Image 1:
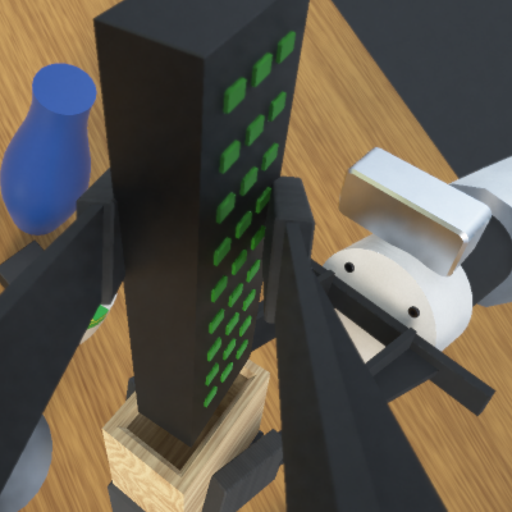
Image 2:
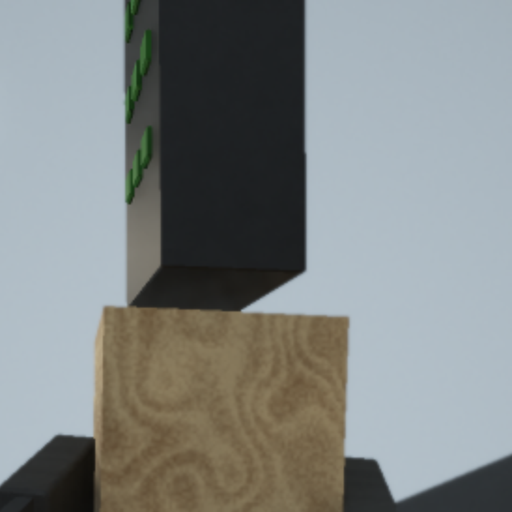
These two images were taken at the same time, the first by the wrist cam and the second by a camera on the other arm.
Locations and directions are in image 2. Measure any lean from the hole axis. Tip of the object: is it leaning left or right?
Right.
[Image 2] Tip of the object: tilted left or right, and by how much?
Right by 1.7°
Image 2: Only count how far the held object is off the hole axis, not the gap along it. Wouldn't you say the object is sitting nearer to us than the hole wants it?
Yes
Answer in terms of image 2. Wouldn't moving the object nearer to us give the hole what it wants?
No
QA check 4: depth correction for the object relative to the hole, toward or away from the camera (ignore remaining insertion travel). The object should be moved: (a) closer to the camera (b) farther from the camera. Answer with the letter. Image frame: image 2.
b
